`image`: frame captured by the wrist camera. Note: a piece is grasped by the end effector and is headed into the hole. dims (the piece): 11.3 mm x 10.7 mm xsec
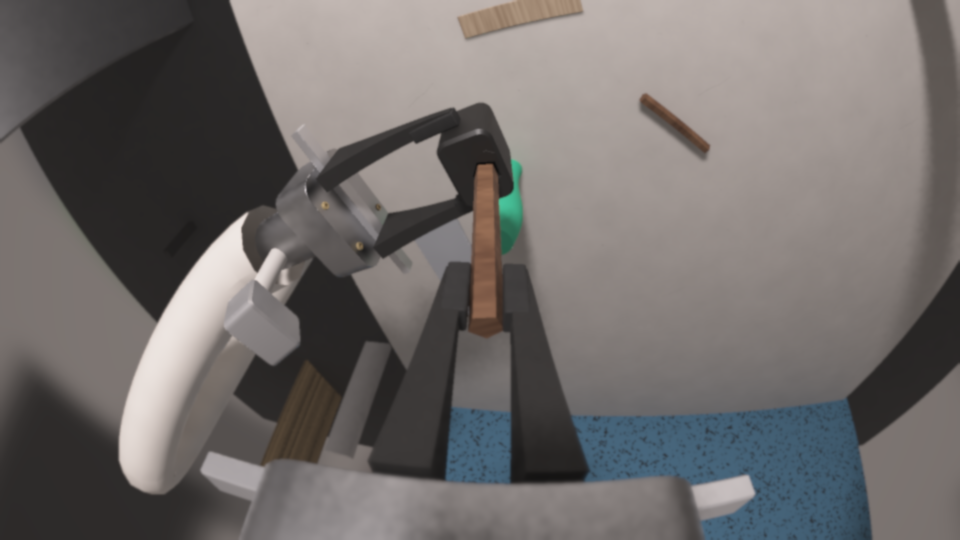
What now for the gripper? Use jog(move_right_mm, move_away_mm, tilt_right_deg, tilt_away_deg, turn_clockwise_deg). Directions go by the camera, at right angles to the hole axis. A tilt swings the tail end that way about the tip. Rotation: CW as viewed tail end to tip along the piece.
jog(0.3, 0.3, 0, 0, 0)
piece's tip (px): (486, 173)
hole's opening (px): (486, 172)
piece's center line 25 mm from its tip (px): (486, 201)
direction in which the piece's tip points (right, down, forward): [0.02, -0.70, 0.71]
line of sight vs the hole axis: 30°
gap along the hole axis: 1.1 mm
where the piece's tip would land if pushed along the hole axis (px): (486, 172)
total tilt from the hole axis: 0°
